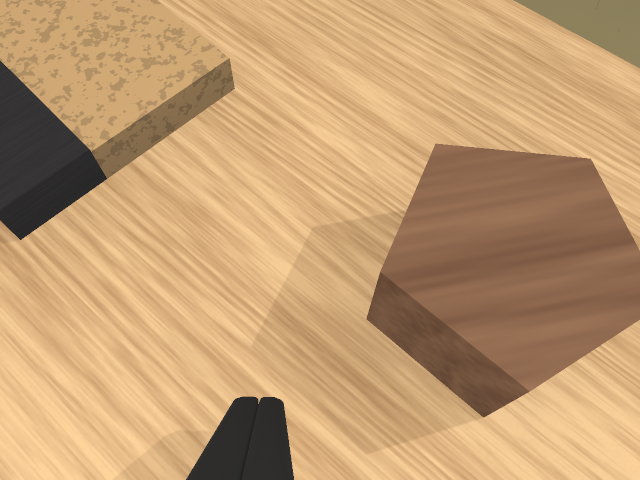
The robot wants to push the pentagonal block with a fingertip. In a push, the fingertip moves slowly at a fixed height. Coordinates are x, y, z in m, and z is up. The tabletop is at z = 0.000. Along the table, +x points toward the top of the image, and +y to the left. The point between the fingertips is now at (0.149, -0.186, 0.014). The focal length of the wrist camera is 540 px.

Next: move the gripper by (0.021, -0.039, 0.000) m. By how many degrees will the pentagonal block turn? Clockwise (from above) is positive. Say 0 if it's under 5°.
0
